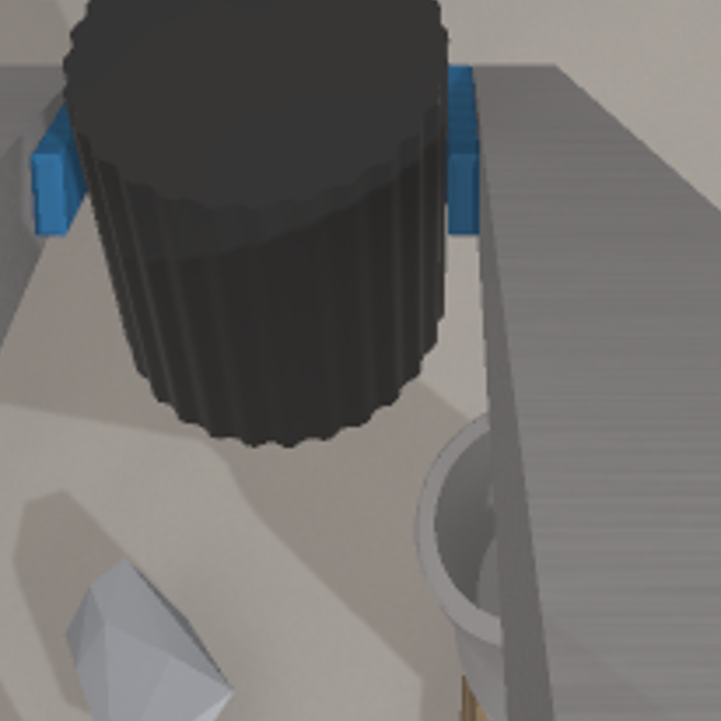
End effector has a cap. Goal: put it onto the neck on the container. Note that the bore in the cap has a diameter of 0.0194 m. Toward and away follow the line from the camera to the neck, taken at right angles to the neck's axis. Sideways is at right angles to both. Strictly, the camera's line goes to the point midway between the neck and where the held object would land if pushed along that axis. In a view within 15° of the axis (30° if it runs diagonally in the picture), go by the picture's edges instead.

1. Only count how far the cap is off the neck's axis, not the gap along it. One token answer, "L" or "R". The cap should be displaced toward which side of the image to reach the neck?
R
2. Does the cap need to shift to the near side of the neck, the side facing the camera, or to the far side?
near
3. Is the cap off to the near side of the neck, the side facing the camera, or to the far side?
far
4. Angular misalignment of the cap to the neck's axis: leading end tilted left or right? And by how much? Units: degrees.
14 degrees left
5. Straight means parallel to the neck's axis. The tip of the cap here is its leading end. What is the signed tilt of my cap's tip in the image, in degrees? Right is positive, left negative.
-14°
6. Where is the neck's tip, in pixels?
(531, 515)
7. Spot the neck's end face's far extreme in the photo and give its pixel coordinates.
(472, 417)
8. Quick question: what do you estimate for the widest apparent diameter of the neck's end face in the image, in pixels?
253
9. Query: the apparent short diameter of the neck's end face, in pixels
237
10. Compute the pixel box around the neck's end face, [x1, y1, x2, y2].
[413, 397, 653, 646]
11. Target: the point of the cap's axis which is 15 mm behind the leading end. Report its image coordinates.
(271, 166)
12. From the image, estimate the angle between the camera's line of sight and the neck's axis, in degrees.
24
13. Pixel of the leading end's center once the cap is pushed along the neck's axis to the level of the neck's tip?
(344, 388)
